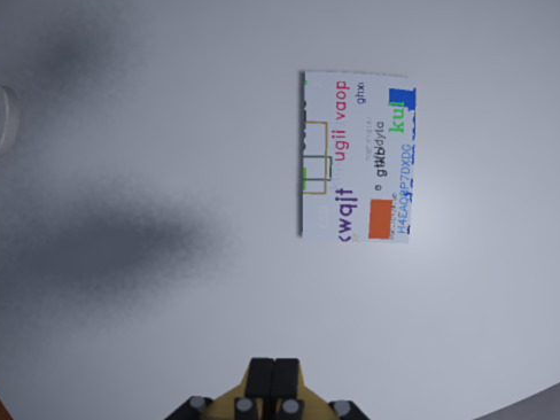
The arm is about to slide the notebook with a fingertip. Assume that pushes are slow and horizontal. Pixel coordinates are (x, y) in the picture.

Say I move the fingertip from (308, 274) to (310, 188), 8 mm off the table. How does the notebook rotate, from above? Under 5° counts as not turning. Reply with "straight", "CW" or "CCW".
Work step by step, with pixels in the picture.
In the picture, it goes mostly up.
The center of mass is at (359, 157).
The push's line passes left of the center of mass.
Pushing up, left of the center of mass, turns it clockwise.
Answer: CW
